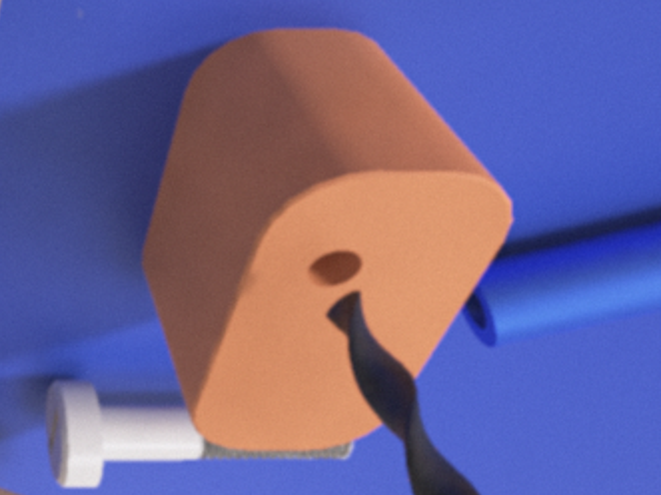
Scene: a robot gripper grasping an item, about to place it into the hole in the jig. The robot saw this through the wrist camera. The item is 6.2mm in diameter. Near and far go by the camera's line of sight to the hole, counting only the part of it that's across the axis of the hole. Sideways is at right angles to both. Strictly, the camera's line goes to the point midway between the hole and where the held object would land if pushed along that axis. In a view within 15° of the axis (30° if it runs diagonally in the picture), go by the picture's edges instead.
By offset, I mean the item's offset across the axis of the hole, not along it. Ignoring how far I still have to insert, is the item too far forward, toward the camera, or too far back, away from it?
It's too far forward.

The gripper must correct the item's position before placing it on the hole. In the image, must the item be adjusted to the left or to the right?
To the right

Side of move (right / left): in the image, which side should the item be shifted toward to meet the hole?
Right

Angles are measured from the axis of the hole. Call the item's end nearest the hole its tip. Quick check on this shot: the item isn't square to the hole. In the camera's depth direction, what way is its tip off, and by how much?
Toward the camera, 2°
